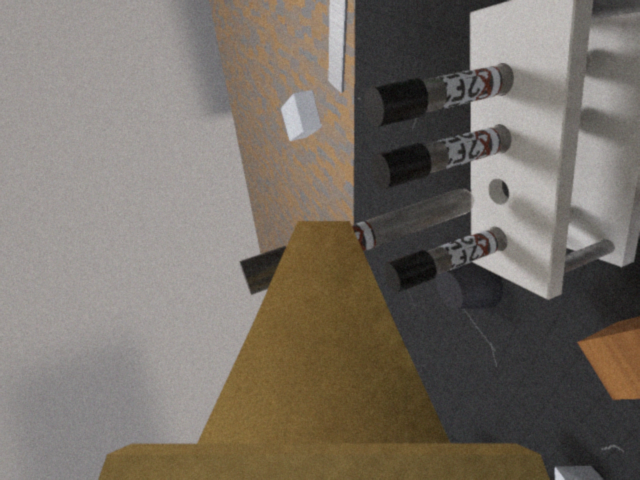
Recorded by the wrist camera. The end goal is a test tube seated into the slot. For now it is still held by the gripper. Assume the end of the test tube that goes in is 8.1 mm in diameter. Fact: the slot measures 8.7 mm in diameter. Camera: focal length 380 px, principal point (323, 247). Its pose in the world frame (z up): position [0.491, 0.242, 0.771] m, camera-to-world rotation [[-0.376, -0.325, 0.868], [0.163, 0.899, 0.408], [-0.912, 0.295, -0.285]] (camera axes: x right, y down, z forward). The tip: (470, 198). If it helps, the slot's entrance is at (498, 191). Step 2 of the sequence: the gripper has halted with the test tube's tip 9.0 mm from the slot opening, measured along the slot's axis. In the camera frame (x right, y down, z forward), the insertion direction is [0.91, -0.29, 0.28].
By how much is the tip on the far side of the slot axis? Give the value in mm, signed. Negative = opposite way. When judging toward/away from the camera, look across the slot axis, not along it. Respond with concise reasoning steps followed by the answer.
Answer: Tip at (470, 198), slot at (498, 191)
Gap along the axis ≈ 9.0 mm
Pushed straight in, it lands at (493, 190)
Its miss has a component of 5.0 px to the far side
Scale that way ≈ 2.31 px/mm
Offset = 5.0 / 2.31 = 2.2 mm
=> +2.2

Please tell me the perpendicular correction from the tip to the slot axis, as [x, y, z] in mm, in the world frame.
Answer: [-2.3, -0.2, 0.0]

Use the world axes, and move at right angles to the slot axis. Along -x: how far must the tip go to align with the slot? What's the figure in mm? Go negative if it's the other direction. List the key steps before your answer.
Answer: Move toward the bottom of the picture ≈ 0.8 mm, along [-0.42, 0.91, 0.00]
Move to the far side ≈ -2.2 mm, along [0.91, 0.42, 0.00]
x: 0.8 × -0.42 + -2.2 × 0.91 = -2.3 mm
=> +2.3

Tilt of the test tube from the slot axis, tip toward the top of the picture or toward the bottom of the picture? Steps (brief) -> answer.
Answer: Tip at (470, 198)
50 mm back along its center line: (327, 249)
If it were straight, that would be at (327, 244)
The difference has a component of 4.7 px toward the bottom of the picture
At about 3.55 px/mm, that's 4.7 / 3.55 = 1.3 mm
Its rear end leans asin(1.3 / 50) = 1° that way, so its tip points toward the top of the picture
=> Up

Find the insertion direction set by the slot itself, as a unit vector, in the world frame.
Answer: [0.00, 0.00, -1.00]

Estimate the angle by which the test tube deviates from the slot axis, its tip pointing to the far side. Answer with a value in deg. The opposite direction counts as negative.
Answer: -2

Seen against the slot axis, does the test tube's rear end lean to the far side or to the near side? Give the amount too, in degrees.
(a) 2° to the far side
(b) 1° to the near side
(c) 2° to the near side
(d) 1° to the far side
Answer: a
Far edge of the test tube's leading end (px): (467, 199)
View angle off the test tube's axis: 53°
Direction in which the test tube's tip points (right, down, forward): [0.91, -0.32, 0.25]
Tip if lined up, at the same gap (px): (476, 199)
